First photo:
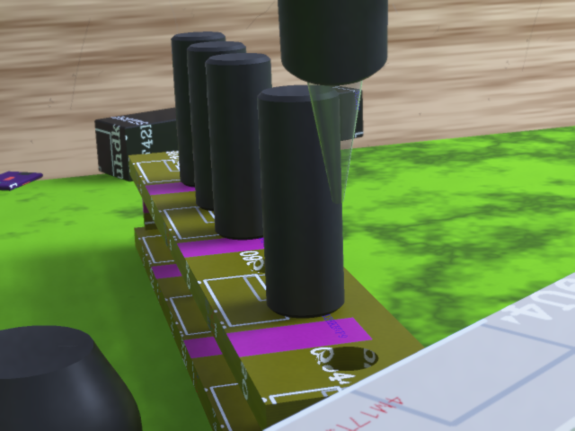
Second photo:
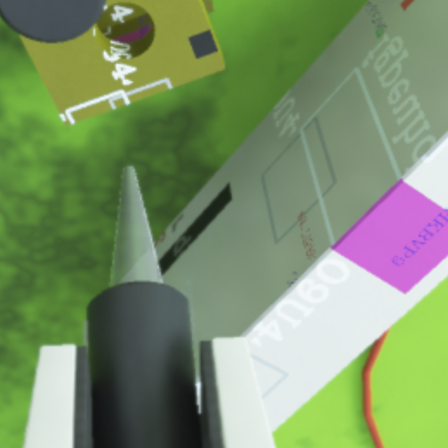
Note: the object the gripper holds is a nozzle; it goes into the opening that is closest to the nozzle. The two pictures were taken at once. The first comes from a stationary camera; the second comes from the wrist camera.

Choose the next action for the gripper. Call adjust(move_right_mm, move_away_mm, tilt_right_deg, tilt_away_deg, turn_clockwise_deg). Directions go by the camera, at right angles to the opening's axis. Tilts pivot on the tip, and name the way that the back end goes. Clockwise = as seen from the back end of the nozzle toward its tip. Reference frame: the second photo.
adjust(0.2, -9.9, -2, -21, 0)
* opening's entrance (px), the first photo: (347, 358)
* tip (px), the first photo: (338, 200)
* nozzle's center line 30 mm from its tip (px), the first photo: (333, 43)
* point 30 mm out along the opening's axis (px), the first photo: (343, 203)
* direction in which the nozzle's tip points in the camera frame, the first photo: [0.05, 0.80, 0.60]
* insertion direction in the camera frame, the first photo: [0.04, 0.96, 0.26]
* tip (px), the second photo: (128, 169)
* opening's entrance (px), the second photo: (124, 31)
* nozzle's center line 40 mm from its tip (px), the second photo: (142, 378)
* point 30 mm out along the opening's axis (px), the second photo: (127, 109)
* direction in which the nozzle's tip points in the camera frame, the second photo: [-0.09, -0.88, 0.47]
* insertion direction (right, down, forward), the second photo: [-0.07, -0.65, 0.76]
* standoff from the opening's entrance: 33.2 mm
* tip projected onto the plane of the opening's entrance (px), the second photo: (125, 77)
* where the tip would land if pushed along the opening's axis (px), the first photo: (342, 380)
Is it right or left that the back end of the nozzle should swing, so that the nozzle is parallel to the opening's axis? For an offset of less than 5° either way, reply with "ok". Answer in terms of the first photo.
ok
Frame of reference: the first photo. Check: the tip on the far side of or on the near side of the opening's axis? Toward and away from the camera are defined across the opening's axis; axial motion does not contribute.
near side
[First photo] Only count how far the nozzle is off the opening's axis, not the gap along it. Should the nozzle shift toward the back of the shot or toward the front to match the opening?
Toward the back
